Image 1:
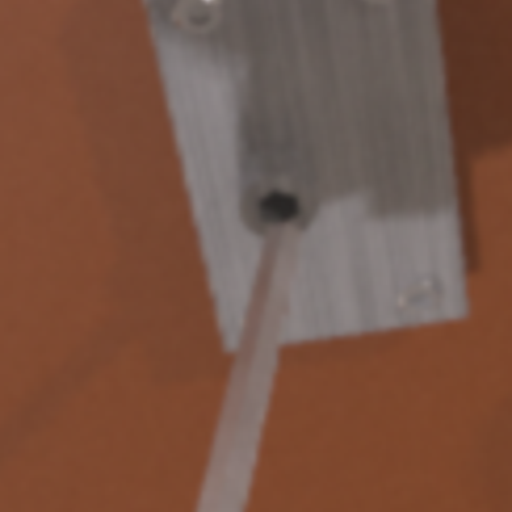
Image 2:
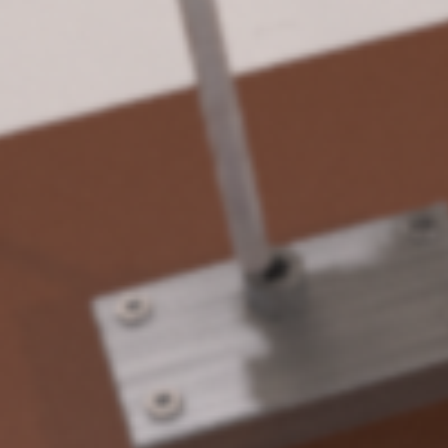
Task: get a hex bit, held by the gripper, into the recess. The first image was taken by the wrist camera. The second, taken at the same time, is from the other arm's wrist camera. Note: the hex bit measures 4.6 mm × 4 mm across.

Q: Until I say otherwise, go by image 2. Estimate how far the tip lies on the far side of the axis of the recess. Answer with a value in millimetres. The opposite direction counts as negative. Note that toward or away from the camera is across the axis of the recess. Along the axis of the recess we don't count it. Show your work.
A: Image 2: tip at (254,265), recess at (273,269)
Image 1: tip at (285,236), recess at (278,208)
Let g be the gap along the axis, d the offset away from image 2's camera, and s the offset to the right in image 2
s ≈ -2.4 mm
In image 2 it looks 0.9 mm out along the axis: 0.73 g + 0.69 d + 0.01 s = 0.9
In image 1 it looks 0.6 mm across the axis (right is positive): -1.0 d + 0.04 s = 0.6
Solving: g = 1.9 mm, d = -0.7 mm
Answer: -0.7
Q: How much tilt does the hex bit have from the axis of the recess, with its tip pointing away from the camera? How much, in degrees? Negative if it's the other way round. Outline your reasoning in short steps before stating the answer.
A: Tip at (254,265)
30 mm back along its center line: (210,64)
If it were straight, that would be at (220,87)
The difference has a component of 28.3 px away from the camera
At about 4.92 px/mm, that's 28.3 / 4.92 = 5.8 mm
Its back end leans asin(5.8 / 30) = 11° that way, so its tip points towards the camera
Answer: -11
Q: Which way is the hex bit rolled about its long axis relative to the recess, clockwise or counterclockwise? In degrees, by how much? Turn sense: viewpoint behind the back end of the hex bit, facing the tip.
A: Hard to tell from this view: somewhere between 33 degrees clockwise and 3 degrees clockwise. A closer look or another angle would help.
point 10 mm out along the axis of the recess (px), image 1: (282,265)
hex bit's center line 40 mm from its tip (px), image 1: (222,503)
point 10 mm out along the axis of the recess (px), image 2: (263,214)
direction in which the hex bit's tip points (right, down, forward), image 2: [0.12, 0.78, 0.62]
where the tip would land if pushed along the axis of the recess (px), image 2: (256,275)
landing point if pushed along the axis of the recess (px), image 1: (284,225)
